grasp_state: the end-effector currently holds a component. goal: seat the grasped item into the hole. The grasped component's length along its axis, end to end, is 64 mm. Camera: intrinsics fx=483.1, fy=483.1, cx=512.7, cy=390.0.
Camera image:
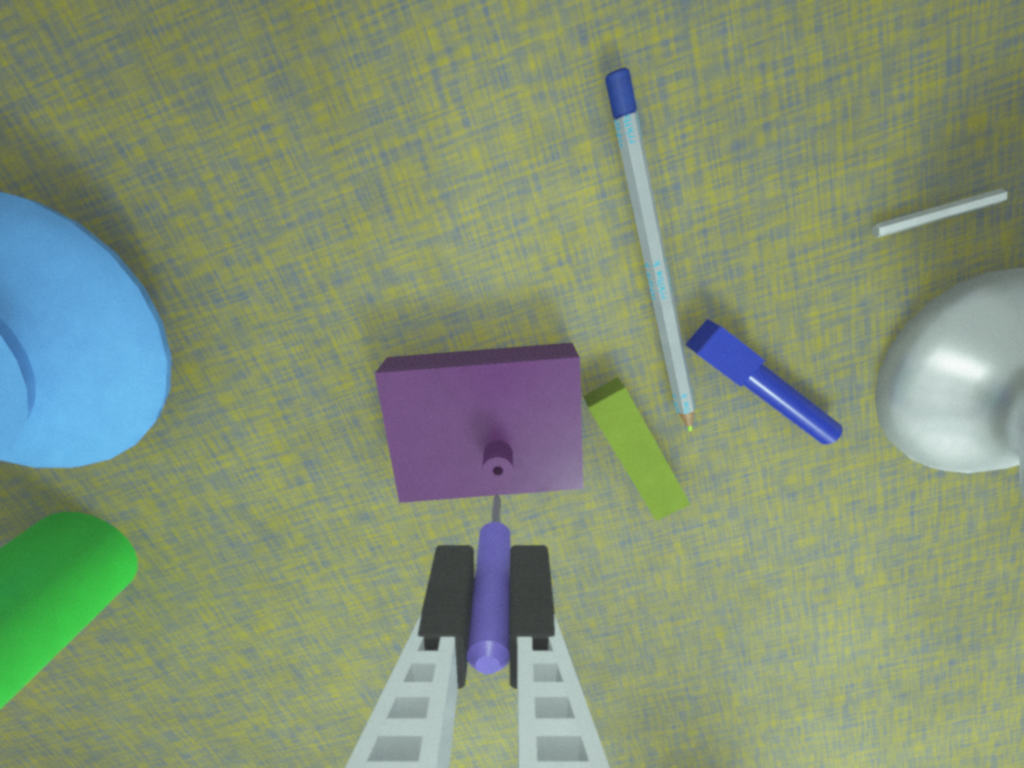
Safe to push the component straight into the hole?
Yes. It's lined up and straight, so slide it straight in.
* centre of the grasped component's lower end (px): (497, 493)
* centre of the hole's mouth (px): (497, 471)
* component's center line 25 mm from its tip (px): (494, 542)
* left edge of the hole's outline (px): (492, 471)
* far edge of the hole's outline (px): (497, 475)
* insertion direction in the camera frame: [-0.02, -0.36, 0.93]
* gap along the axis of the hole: 0.014 m
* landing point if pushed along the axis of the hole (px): (497, 472)
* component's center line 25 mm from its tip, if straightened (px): (496, 542)
